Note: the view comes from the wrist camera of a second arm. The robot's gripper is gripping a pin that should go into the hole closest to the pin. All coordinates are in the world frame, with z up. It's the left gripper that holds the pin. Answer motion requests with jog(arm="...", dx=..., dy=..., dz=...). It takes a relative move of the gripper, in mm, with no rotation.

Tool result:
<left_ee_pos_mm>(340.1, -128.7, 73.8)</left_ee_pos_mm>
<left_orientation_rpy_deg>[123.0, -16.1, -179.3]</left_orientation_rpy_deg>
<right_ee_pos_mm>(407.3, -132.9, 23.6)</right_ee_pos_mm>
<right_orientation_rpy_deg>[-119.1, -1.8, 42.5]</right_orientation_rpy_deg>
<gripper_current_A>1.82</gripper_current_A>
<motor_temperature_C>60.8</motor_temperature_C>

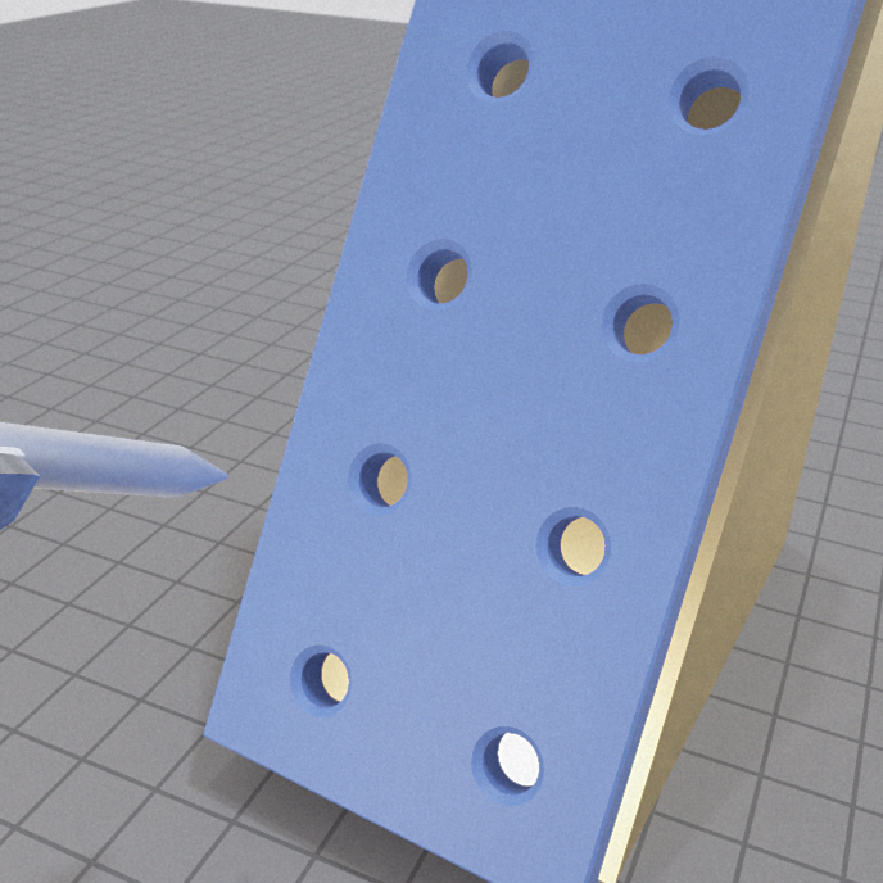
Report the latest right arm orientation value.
[-119.1, -1.8, 42.5]
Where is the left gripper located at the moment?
(340.1, -128.7, 73.8)
